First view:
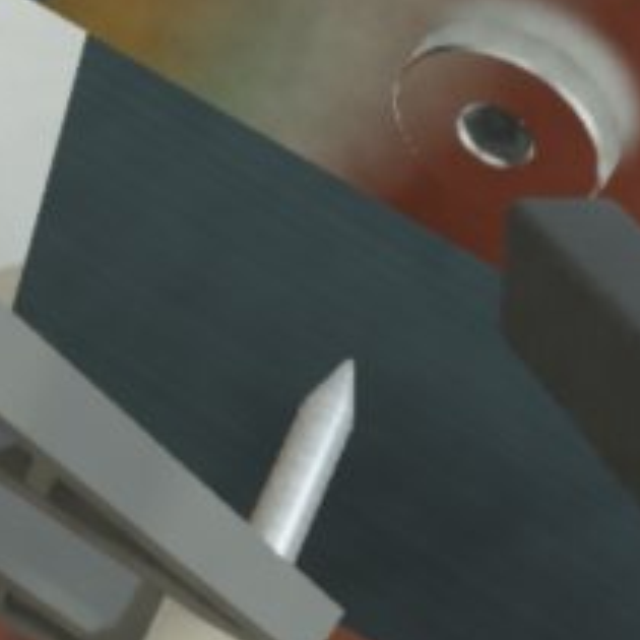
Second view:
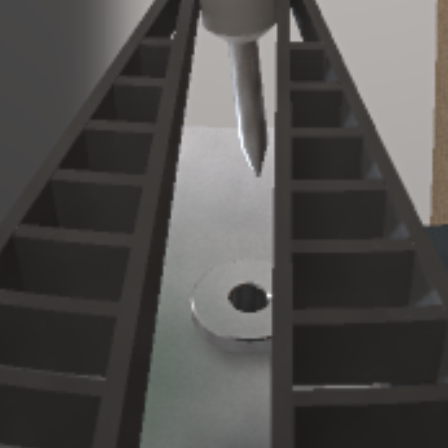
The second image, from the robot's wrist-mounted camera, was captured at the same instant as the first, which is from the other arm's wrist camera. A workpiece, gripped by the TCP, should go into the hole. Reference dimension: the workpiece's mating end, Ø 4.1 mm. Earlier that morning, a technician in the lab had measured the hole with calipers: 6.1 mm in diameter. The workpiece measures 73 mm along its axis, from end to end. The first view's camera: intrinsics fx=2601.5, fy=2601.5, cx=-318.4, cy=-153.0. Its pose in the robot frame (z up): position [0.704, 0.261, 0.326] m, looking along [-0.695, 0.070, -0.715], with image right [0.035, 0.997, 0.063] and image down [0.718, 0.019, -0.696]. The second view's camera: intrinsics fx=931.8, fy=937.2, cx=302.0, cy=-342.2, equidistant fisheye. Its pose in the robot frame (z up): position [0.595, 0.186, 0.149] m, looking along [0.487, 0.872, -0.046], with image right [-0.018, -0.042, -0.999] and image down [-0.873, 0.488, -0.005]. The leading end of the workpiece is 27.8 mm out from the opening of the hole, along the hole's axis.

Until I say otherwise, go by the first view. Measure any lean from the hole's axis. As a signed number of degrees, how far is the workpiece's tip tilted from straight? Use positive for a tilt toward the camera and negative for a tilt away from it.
-6°

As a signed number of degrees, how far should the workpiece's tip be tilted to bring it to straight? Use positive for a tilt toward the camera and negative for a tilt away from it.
+6°

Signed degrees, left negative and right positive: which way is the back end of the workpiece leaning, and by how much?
+8°

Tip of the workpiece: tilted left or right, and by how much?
Left by 8°

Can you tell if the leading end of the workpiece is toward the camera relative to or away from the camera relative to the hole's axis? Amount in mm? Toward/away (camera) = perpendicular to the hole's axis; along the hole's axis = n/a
away, 1.7 mm
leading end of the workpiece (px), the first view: (350, 361)
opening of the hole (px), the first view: (495, 135)
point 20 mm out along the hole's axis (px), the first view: (393, 284)
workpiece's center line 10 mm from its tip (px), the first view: (312, 449)
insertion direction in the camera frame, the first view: [0.60, -0.55, 0.58]
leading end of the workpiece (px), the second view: (258, 176)
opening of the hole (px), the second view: (249, 297)
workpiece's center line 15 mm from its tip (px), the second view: (248, 90)
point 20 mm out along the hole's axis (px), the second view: (247, 214)
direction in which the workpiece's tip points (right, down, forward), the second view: [0.08, 1.00, 0.03]
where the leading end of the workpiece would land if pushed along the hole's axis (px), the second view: (260, 295)
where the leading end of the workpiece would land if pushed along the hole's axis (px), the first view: (494, 150)
